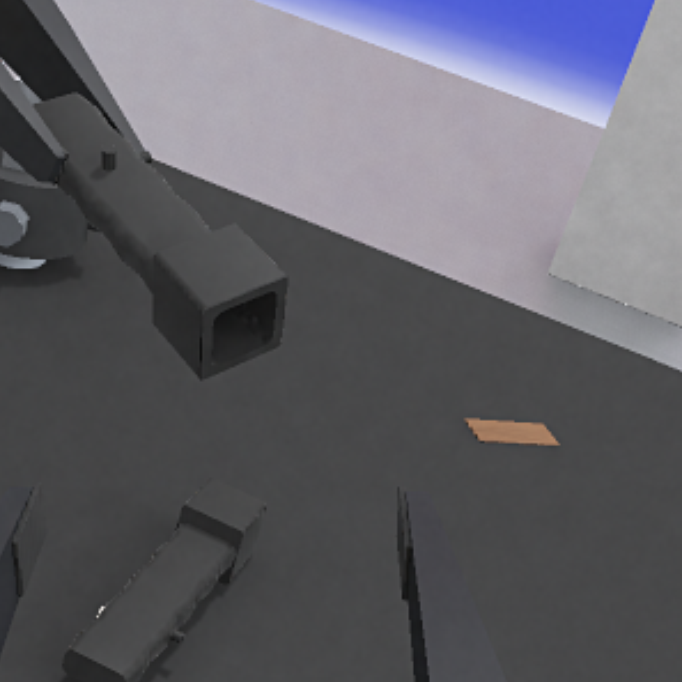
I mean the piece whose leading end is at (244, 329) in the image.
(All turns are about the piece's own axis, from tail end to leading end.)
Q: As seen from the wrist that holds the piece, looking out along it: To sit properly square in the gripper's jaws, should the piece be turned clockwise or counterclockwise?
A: counterclockwise
